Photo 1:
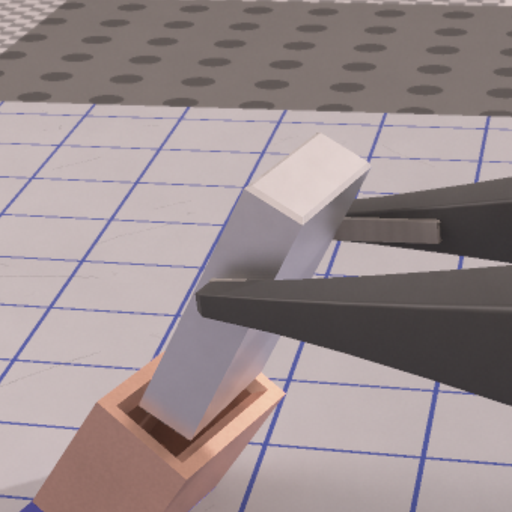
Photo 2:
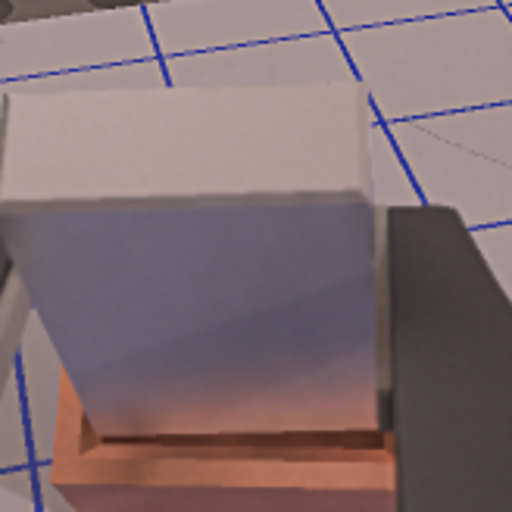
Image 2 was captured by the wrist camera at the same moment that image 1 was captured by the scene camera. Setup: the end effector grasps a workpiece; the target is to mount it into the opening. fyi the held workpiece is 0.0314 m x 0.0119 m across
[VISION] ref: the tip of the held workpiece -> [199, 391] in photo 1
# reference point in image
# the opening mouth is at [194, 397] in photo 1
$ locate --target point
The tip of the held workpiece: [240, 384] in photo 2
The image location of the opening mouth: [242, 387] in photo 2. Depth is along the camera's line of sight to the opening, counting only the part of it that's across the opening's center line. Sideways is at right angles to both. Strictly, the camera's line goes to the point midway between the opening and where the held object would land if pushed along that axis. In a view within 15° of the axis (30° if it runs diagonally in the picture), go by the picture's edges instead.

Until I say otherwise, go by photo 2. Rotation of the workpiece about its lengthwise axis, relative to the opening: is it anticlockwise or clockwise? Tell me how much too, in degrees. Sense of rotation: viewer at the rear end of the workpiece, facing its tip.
2 degrees anticlockwise
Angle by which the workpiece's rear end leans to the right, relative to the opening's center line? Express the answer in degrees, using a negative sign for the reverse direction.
2
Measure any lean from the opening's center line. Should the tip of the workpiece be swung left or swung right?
It should be swung right.
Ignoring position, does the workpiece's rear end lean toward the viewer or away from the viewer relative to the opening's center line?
Away
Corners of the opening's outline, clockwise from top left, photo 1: [129, 408], [209, 346], [256, 387], [179, 451]
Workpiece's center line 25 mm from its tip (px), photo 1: [250, 293]
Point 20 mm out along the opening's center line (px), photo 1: [244, 327]
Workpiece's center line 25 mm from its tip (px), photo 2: [216, 286]
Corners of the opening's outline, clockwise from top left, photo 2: [106, 332], [385, 335], [384, 445], [97, 440]
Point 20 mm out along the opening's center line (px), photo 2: [223, 333]
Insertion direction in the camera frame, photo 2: [0.06, 0.40, 0.92]
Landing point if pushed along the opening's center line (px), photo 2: [242, 389]
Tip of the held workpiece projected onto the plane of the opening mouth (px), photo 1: [195, 398]
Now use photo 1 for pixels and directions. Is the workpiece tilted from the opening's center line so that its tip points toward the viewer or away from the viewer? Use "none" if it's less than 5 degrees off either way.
none
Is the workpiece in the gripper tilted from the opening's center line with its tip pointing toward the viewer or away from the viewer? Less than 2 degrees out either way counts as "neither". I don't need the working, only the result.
neither
